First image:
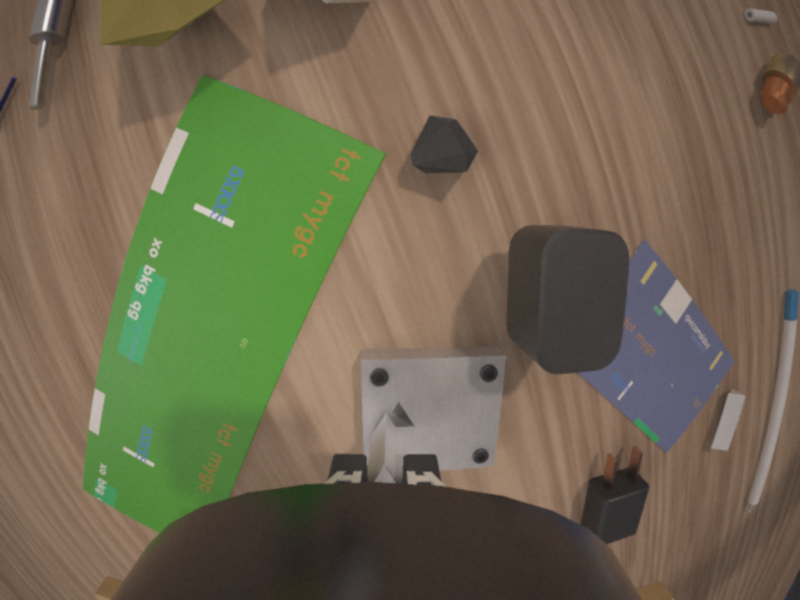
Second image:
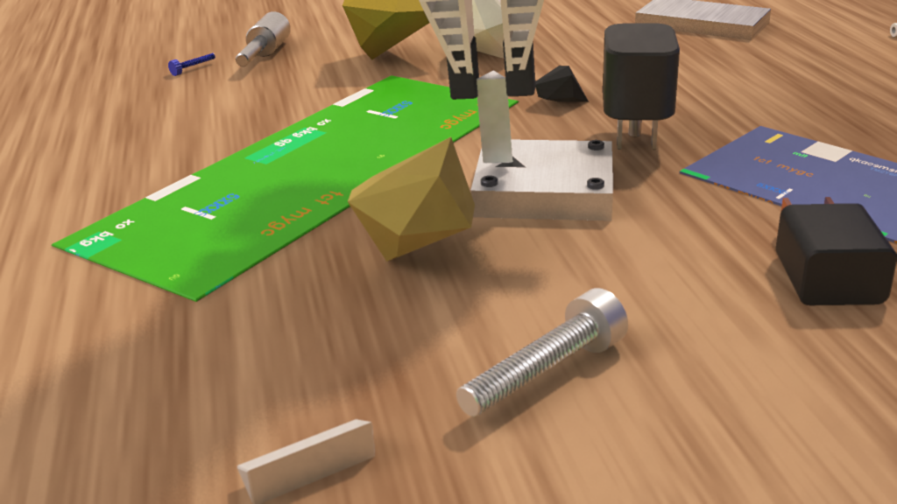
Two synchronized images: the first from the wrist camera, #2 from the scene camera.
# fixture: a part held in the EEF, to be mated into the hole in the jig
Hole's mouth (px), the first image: (398, 418)
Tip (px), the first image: (386, 428)
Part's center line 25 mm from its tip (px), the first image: (384, 472)
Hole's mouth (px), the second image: (511, 163)
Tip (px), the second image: (498, 160)
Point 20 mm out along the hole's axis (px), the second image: (510, 108)
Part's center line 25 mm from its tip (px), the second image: (493, 89)
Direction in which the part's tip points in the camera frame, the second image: [0.10, 0.89, 0.46]
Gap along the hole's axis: 2 mm
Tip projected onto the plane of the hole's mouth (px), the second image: (498, 165)
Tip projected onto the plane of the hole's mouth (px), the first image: (385, 425)

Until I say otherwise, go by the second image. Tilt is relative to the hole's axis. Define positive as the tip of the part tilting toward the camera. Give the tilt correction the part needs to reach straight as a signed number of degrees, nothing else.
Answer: -2

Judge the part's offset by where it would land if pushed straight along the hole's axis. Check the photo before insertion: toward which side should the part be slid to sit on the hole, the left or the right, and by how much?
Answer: The right, 4 mm

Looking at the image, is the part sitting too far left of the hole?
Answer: Yes

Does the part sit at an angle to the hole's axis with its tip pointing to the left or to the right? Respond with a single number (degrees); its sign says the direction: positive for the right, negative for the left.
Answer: 3

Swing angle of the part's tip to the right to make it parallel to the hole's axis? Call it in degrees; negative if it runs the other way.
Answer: -3

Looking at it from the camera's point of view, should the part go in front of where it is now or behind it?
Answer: behind
